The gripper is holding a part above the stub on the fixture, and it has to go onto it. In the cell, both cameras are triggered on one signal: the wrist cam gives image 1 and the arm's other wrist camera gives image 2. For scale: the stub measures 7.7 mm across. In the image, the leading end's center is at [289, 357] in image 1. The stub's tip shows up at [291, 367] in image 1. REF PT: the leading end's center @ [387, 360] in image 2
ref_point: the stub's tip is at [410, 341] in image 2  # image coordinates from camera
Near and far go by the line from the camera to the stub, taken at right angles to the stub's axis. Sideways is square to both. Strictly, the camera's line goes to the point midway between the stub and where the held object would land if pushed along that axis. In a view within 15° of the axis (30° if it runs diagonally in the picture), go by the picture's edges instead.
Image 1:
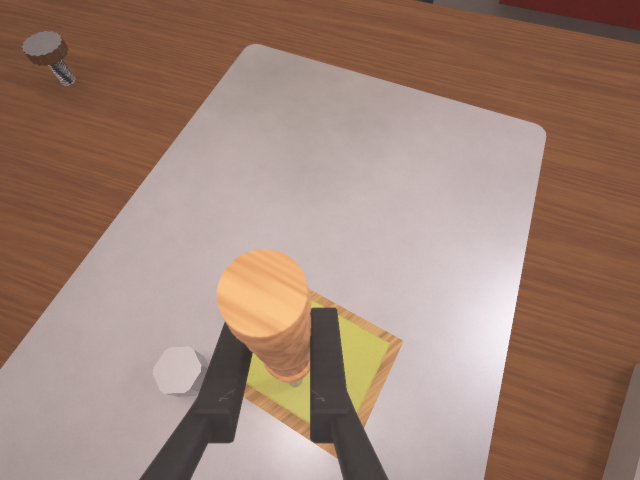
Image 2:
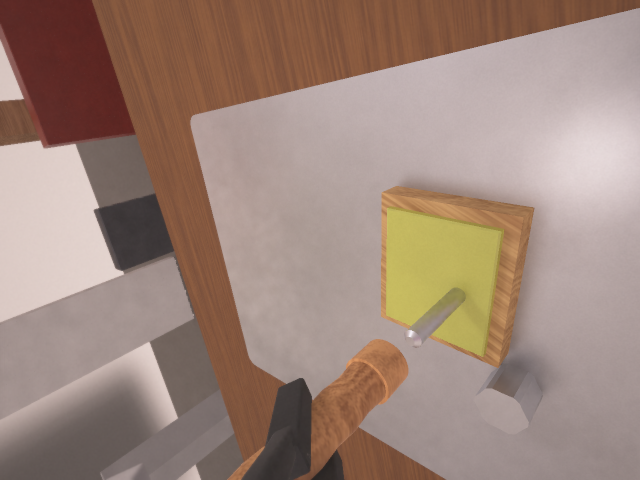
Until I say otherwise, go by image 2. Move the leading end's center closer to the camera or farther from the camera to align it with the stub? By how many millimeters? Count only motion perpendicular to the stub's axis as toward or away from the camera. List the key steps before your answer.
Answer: Leading end at [387, 360], stub at [410, 341]
Gap along the axis ≈ 13.7 mm
Pushed straight on, it lands at [406, 341]
Its miss has a component of 2.6 px farther from the camera
Scale that way ≈ 1.75 px/mm
Offset = 2.6 / 1.75 = 1.5 mm
So: 1.5 mm closer

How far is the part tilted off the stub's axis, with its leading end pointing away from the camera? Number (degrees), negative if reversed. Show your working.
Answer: Leading end at [387, 360]
30 mm back along its center line: [336, 411]
If it were straight, that would be at [333, 411]
The difference has a component of 1.7 px closer to the camera
At about 1.56 px/mm, that's 1.7 / 1.56 = 1.1 mm
Its back end leans asin(1.1 / 30) = 2° that way, so its leading end points farther from the camera
So: +2
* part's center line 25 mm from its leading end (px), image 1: [285, 347]
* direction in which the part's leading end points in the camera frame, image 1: [0.00, 0.41, 0.91]
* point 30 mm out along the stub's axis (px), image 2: [363, 386]
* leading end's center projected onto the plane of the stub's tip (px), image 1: [291, 362]
